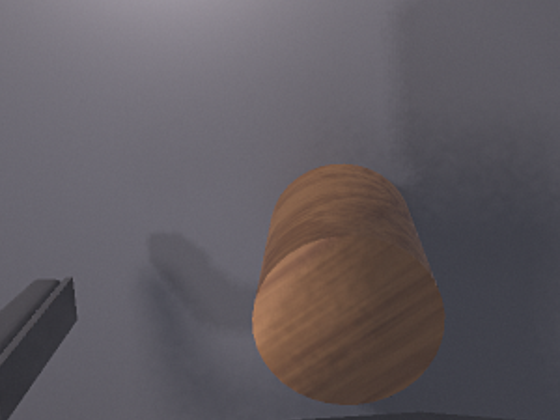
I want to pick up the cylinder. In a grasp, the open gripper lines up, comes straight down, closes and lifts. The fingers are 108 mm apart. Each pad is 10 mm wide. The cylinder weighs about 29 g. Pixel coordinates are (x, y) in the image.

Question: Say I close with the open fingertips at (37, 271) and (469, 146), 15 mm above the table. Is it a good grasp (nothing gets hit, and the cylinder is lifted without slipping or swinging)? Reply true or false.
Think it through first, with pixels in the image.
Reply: Way in: clear.
The fingers overlap it by 27 mm from their tips.
They only catch its edge, so the first finger pushes it aside.
Answer: false
